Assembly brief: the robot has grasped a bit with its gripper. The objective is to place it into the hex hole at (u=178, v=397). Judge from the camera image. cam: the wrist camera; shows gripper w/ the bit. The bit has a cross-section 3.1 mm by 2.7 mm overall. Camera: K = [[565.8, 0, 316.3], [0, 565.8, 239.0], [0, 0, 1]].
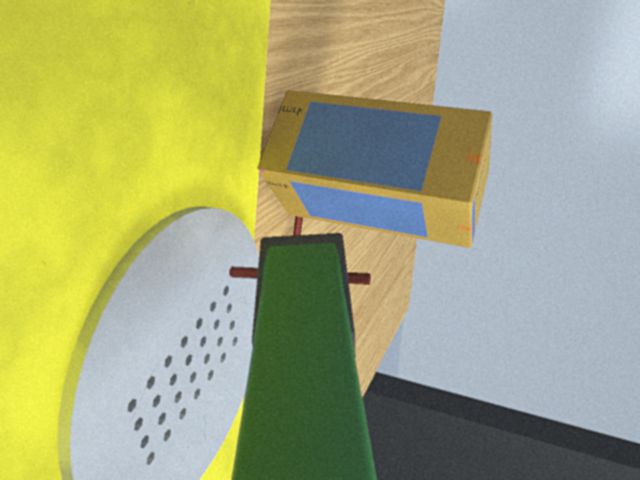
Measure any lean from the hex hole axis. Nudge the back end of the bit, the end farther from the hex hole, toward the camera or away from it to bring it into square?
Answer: Toward the camera

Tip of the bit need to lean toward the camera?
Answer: No

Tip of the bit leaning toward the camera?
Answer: Yes

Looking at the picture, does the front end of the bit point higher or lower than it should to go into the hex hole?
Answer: lower

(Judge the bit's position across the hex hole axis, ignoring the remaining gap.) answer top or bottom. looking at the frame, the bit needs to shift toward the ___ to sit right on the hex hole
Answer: bottom

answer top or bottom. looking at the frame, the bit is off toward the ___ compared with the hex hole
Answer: top
